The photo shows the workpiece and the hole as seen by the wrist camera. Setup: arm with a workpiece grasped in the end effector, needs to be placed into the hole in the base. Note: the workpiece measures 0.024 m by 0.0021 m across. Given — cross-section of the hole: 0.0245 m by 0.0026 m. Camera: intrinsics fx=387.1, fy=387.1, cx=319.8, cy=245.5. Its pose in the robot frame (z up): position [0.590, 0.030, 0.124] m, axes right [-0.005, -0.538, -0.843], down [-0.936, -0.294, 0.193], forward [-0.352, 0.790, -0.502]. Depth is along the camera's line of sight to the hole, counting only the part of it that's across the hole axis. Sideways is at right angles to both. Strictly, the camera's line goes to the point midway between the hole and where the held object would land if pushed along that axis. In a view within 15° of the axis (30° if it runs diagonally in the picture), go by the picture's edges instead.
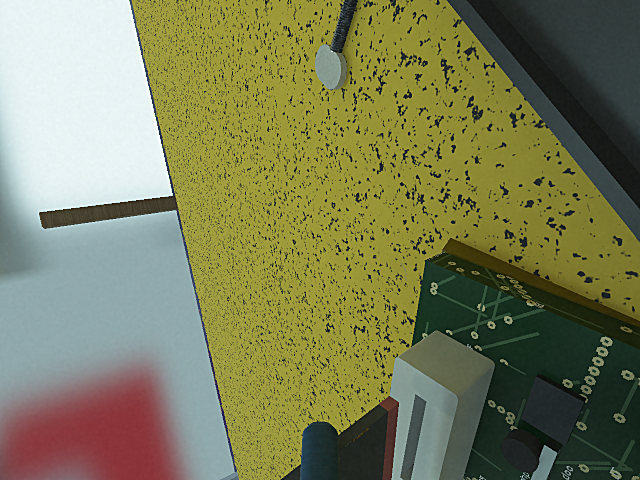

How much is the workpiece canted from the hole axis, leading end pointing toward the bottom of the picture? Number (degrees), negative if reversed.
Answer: 0
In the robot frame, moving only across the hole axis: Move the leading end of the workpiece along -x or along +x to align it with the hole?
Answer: -x
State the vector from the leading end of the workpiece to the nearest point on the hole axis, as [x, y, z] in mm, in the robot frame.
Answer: [-6.0, 1.2, 0.1]
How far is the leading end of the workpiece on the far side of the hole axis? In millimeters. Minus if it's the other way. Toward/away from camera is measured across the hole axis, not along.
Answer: -5.9
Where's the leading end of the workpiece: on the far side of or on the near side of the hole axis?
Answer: near side
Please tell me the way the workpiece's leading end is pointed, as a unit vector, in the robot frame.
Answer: [0.01, 0.16, -0.99]
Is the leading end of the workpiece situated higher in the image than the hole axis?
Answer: yes
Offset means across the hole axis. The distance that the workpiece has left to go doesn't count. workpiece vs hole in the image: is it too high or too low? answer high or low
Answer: high
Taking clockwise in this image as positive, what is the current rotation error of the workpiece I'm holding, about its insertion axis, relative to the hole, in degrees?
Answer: -3°
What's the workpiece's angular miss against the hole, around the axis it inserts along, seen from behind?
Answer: 3 degrees counterclockwise
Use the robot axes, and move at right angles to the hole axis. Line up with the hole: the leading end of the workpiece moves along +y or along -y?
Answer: +y
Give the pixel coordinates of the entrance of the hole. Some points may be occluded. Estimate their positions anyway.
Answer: (412,442)
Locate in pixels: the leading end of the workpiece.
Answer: (390,449)
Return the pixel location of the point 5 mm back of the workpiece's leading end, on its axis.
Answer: (372,465)
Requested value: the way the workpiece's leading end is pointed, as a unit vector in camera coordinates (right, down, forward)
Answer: [0.75, -0.25, 0.62]
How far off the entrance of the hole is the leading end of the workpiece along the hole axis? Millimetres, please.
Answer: 9.1 mm
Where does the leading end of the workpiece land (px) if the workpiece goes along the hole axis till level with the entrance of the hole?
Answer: (419,423)
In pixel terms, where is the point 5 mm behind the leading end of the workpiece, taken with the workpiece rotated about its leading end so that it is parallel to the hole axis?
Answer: (372,465)
